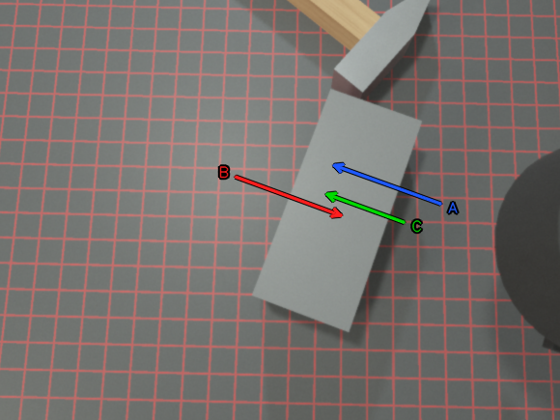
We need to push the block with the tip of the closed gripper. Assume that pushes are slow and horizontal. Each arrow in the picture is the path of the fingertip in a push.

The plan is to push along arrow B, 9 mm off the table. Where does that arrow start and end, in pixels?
From (235, 176) to (340, 215)

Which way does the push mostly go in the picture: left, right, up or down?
right

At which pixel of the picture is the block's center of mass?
(336, 210)

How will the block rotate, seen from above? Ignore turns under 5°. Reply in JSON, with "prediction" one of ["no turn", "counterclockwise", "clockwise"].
{"prediction": "no turn"}
